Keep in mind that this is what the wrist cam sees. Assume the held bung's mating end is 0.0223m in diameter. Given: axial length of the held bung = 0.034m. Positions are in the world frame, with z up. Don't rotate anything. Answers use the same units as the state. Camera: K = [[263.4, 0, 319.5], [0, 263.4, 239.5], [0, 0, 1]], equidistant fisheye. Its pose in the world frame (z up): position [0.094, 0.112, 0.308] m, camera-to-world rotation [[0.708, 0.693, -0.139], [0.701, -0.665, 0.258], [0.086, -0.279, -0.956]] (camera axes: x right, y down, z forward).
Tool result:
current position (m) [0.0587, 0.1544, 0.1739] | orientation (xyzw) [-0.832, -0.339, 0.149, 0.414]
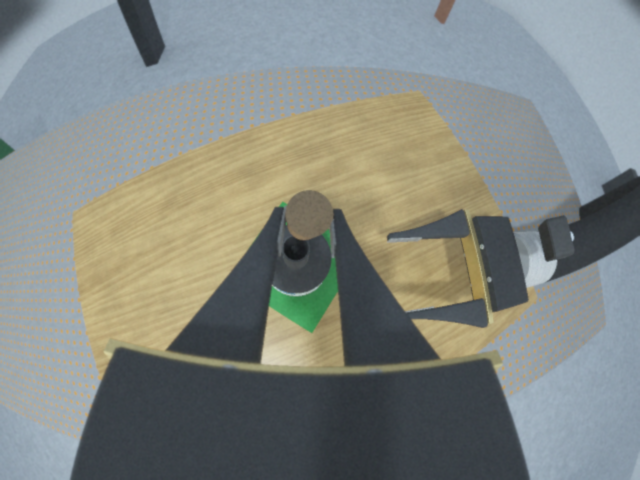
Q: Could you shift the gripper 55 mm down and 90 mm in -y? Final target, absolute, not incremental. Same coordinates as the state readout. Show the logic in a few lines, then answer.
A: Now at [0.0587, 0.1544, 0.1739]
Move by [0.0000, -0.0900, -0.0550]
x: 0.0587 + 0.0000 = 0.0587
y: 0.1544 - 0.0900 = 0.0644
z: 0.1739 - 0.0550 = 0.1189
=> [0.0587, 0.0644, 0.1189]
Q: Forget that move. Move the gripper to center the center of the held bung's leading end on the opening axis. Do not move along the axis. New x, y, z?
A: [0.0525, 0.1531, 0.1739]
